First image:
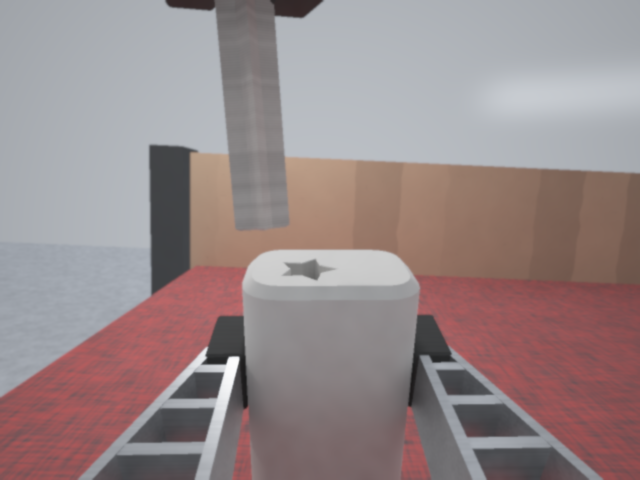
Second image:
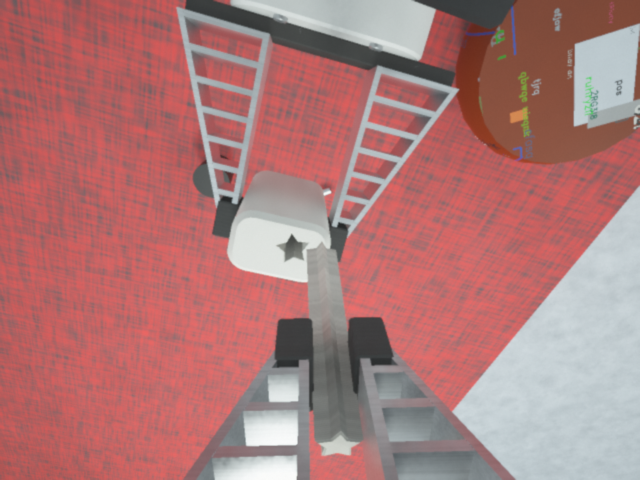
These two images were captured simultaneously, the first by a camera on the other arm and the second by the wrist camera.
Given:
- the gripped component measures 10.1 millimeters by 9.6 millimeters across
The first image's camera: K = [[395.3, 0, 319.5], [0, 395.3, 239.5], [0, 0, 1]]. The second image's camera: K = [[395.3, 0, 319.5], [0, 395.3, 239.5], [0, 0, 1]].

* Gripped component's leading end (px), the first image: [262, 228]
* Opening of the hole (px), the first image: [307, 268]
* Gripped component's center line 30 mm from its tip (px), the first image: [249, 63]
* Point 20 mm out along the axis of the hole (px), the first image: [307, 175]
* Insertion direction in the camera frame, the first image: [-0.01, 0.95, 0.31]
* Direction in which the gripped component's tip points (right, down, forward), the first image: [0.06, 0.99, 0.13]
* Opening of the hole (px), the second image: [293, 248]
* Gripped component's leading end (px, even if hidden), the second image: [320, 252]
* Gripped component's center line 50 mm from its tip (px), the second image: [332, 379]
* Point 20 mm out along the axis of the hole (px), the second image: [291, 275]
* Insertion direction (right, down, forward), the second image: [-0.03, -0.41, 0.91]
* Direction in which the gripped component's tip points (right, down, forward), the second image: [-0.05, -0.58, 0.81]
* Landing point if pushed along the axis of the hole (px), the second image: [319, 239]
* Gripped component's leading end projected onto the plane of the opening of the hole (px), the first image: [264, 279]
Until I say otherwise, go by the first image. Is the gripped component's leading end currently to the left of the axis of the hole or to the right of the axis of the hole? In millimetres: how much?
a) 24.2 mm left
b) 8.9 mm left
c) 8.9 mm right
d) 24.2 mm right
b
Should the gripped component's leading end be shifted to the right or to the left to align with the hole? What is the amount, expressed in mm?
Right, 8.9 mm
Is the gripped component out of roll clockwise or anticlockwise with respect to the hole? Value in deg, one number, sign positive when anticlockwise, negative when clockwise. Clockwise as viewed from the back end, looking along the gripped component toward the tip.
-7
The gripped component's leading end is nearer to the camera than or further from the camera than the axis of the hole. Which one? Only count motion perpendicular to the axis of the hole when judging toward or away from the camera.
Nearer
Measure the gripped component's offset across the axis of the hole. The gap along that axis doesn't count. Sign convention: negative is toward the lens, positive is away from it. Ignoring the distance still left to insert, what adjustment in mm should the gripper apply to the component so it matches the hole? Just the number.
5.4
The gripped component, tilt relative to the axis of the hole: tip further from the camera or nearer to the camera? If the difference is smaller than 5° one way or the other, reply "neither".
Nearer
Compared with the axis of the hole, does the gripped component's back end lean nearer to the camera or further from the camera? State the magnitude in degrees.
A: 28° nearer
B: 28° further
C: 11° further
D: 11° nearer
C
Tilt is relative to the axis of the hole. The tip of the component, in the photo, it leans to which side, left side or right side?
right
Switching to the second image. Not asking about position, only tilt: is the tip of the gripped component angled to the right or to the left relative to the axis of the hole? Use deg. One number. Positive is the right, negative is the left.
-1
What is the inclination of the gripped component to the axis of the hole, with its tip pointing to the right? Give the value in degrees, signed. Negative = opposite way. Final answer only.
-1
